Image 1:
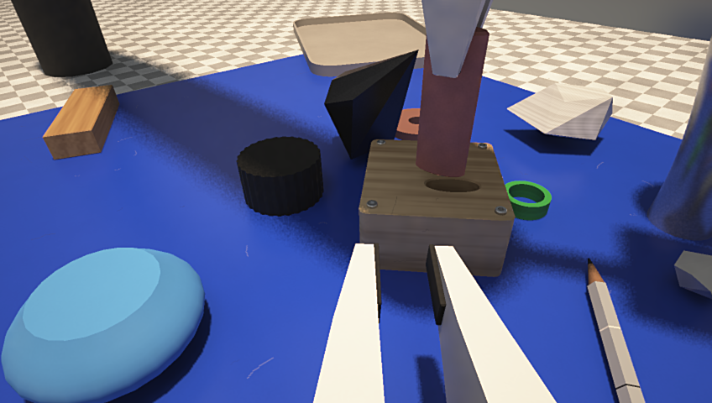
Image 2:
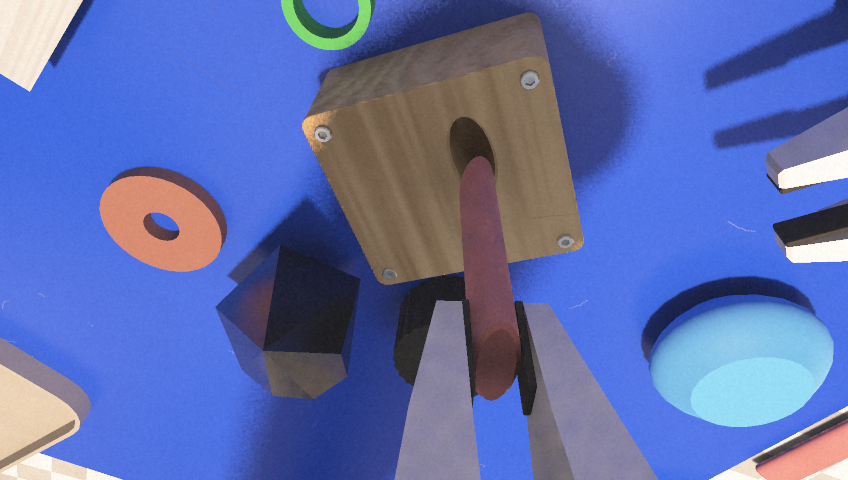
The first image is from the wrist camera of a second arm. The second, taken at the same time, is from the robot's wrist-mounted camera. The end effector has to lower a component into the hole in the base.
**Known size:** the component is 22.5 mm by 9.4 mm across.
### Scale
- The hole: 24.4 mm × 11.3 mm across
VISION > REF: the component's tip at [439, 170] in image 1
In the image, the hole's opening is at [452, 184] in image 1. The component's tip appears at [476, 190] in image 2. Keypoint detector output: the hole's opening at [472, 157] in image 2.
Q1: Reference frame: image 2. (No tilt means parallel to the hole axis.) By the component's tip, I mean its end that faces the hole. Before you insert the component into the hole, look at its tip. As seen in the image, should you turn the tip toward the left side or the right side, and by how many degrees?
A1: The right side, 4 degrees
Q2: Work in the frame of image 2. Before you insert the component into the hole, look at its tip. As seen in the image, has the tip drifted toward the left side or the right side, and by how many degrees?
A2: The left side, 4 degrees
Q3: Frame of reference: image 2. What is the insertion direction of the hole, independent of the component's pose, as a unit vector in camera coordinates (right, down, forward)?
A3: [0.08, -0.63, 0.77]
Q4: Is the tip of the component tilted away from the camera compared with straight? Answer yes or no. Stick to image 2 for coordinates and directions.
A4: yes
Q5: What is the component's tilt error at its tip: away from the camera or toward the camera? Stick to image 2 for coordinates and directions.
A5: The tip is off by 2° away from the camera.
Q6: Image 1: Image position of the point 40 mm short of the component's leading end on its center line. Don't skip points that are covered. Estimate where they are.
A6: [450, 86]
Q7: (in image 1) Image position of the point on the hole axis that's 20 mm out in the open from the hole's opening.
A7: [457, 145]
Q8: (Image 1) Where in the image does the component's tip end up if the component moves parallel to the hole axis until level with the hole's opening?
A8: [438, 183]
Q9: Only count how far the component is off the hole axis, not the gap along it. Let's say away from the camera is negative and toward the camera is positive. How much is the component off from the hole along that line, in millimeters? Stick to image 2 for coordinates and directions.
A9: -6.4 mm
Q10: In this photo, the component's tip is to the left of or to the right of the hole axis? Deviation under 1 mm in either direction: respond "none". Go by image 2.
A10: right
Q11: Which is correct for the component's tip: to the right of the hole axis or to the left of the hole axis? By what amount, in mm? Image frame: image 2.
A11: right, 1.3 mm
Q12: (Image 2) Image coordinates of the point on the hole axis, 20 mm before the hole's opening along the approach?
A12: [471, 198]
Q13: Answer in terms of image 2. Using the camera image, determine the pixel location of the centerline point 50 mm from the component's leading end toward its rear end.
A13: [490, 321]
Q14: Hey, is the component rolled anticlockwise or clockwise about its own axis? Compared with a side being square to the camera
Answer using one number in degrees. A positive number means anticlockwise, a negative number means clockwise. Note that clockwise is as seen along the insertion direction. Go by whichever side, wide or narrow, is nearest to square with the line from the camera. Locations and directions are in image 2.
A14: -10
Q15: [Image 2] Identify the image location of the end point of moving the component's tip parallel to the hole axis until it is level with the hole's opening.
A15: [476, 176]
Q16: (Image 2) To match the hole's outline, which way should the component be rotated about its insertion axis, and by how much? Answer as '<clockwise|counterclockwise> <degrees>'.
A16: counterclockwise 19
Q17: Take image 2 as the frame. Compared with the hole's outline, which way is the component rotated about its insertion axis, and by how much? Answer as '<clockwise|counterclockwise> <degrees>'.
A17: clockwise 19
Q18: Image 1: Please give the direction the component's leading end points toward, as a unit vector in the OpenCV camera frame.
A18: [0.02, 0.77, 0.64]
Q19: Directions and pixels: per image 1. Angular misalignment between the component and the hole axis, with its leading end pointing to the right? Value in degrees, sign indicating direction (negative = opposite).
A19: -1
